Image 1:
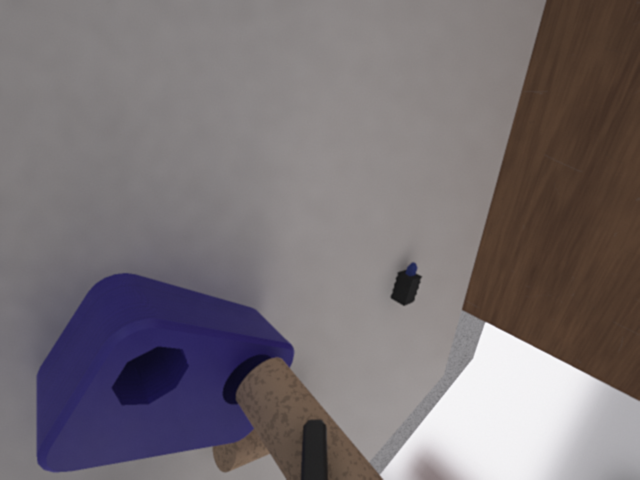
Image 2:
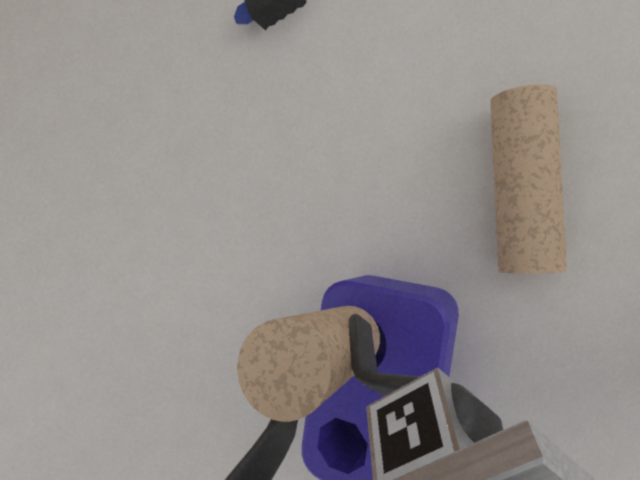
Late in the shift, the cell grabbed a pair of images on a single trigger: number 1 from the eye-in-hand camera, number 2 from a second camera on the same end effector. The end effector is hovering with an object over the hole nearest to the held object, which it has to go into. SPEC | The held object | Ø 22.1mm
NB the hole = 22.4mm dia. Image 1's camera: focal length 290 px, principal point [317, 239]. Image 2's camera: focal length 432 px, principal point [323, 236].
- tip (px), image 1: [261, 380]
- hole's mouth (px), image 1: [249, 379]
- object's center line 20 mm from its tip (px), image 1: [292, 422]
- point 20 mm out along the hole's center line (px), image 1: [278, 417]
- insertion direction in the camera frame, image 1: [-0.65, -0.34, 0.67]
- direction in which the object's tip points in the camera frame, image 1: [-0.66, -0.46, 0.59]
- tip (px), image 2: [349, 336]
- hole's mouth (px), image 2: [356, 342]
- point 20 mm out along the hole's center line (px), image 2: [337, 355]
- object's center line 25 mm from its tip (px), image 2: [330, 346]
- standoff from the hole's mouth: 3.4 mm
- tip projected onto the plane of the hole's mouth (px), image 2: [352, 335]
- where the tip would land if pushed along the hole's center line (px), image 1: [256, 374]
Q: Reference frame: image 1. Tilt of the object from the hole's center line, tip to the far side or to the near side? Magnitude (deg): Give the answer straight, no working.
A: near side, 8°
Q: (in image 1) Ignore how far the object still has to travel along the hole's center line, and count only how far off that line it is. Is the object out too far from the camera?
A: Yes
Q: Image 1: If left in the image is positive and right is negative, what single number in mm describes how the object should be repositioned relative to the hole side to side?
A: +3.0 mm
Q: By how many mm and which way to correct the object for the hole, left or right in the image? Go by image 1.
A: 3.0 mm left
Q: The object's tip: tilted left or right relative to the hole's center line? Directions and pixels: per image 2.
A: left
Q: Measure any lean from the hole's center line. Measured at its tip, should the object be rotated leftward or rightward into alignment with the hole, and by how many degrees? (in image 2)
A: Rightward, 6°
